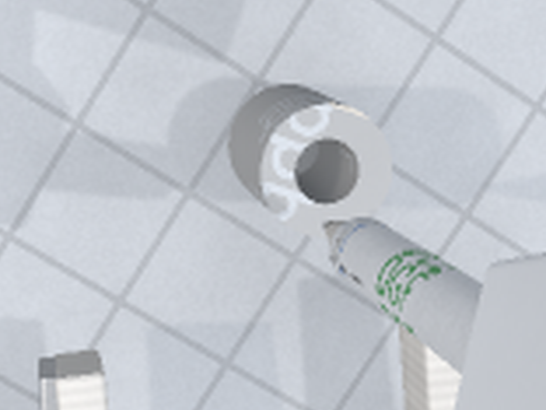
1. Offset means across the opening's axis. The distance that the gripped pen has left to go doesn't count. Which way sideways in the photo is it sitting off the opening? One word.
left
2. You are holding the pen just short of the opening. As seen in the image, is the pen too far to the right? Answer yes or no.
No
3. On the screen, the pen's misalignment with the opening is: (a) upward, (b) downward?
(b) downward
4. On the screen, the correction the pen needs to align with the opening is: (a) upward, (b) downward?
(a) upward
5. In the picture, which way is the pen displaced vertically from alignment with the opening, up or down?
Down
